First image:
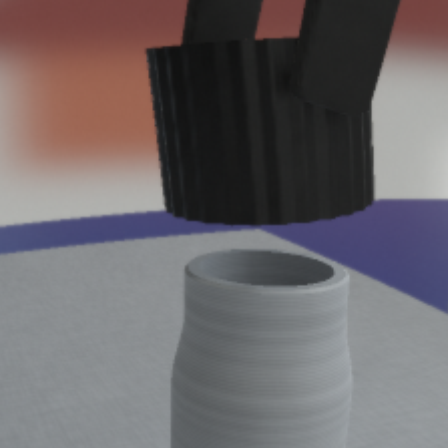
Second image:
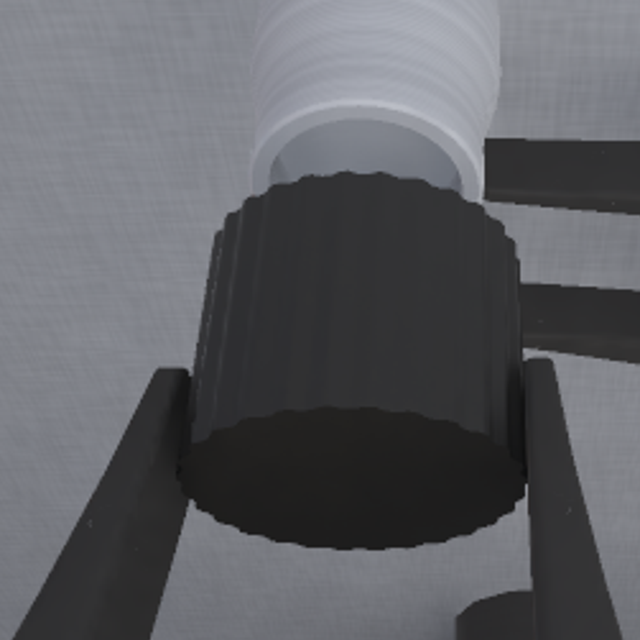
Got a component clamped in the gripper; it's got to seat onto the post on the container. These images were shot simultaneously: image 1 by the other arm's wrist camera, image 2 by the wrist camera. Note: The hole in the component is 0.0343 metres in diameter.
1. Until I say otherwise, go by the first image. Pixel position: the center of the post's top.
(267, 267)
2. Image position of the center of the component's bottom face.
(269, 199)
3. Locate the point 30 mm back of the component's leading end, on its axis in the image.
(256, 42)
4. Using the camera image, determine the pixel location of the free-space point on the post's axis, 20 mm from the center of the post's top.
(269, 166)
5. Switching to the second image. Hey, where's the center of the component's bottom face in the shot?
(367, 268)
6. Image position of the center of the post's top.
(366, 190)
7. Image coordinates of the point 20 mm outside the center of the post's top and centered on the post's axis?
(356, 304)
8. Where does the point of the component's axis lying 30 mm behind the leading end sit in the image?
(354, 482)
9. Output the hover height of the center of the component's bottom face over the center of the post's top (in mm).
14 mm
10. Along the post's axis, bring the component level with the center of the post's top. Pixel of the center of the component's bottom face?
(373, 192)
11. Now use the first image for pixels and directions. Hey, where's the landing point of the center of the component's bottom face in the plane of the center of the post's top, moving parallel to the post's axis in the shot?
(267, 268)
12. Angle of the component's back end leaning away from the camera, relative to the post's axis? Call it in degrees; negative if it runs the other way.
-3
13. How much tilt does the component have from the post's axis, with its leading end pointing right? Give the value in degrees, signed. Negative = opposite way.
5
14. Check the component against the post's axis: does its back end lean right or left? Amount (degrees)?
left, 5 degrees
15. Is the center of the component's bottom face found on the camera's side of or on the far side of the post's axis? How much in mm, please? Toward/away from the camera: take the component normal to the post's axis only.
camera's side, 1 mm
